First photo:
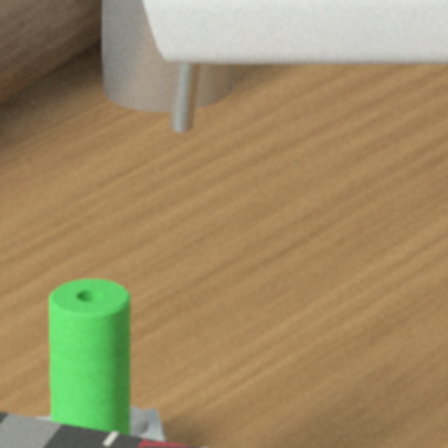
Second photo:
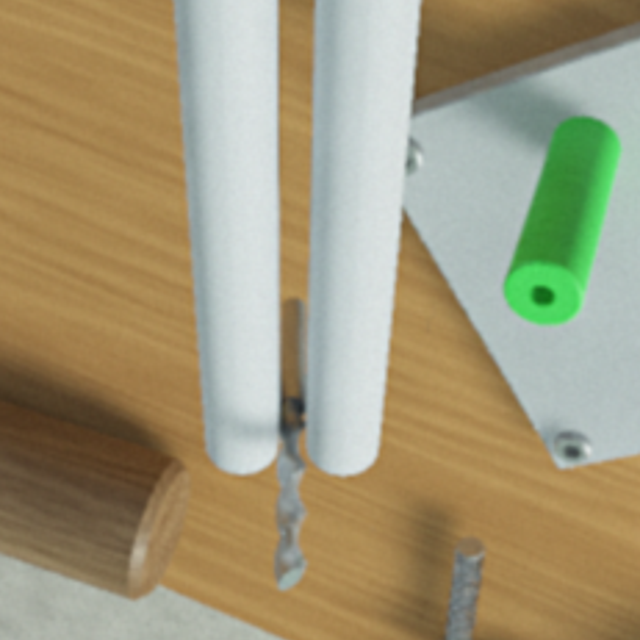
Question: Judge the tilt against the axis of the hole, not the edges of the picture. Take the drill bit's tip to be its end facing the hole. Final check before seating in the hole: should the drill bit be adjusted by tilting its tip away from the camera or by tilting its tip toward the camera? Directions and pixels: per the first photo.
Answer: It should be adjusted by tilting its tip 21° toward the camera.

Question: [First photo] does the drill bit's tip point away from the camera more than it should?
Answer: yes

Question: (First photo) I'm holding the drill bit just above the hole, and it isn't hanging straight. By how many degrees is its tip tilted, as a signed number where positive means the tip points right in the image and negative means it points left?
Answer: -3°

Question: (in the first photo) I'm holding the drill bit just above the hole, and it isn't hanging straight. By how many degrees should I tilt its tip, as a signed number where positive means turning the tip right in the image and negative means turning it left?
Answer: 3°

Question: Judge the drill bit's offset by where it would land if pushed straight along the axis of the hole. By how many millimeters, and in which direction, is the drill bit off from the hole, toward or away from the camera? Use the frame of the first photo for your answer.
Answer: 27.0 mm away from the camera

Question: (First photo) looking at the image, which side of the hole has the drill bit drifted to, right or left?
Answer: right
